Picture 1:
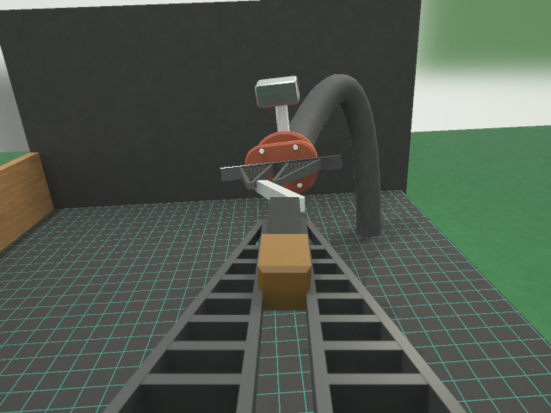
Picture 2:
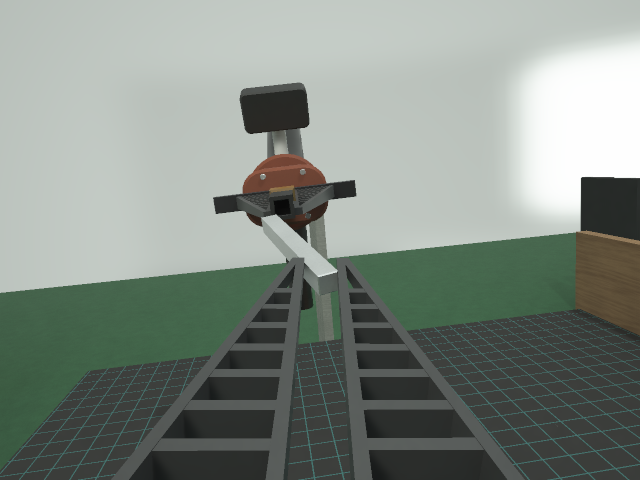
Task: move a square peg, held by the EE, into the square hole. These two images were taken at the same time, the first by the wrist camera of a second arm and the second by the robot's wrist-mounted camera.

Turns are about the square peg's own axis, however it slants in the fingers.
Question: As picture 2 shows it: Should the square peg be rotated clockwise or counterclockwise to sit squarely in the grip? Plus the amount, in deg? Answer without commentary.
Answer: clockwise, 6.9°

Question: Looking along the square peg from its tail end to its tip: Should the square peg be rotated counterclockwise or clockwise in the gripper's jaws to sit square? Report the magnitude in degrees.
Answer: clockwise, 6.9°

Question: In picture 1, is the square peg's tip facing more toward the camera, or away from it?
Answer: toward
